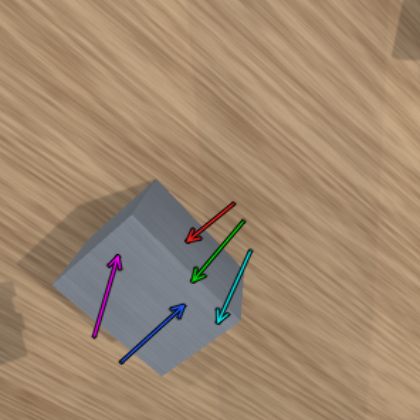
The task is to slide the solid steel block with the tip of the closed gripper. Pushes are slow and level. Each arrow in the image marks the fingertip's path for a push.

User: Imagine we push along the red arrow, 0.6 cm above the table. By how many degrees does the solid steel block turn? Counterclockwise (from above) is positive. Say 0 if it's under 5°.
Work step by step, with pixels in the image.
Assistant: The push goes from [233, 203] to [187, 241].
In the image, it goes mostly left.
The center of mass is at [158, 276]. Projected to the push's height, it's at [166, 259].
The push's line passes through the center of mass.
Pushing left, through the center of mass, slides it with almost no turn.
Answer: 0
